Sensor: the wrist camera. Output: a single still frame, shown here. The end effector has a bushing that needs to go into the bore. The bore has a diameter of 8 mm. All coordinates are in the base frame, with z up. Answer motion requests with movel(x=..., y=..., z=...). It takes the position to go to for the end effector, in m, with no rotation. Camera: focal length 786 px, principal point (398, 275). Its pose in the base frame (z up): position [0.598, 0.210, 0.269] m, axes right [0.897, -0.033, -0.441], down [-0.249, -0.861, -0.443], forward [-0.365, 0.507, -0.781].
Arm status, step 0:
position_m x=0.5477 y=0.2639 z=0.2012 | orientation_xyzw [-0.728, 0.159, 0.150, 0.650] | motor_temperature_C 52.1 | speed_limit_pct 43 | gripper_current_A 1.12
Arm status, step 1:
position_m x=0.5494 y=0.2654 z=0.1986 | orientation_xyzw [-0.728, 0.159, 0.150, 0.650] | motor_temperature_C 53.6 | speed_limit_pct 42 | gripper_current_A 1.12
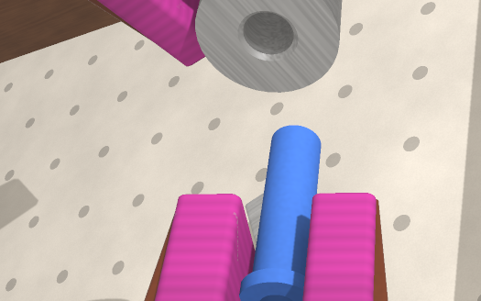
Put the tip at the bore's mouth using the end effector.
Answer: movel(x=0.5434, y=0.2893, z=0.1988)
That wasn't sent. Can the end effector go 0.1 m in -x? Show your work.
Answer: Now at x=0.5494 y=0.2654 z=0.1986
Move by x=-0.1000 y=0.0000 z=0.0000
x: 0.5494 - 0.1000 = 0.4494
y: 0.2654 + 0.0000 = 0.2654
z: 0.1986 + 0.0000 = 0.1986
So: movel(x=0.4494, y=0.2654, z=0.1986)
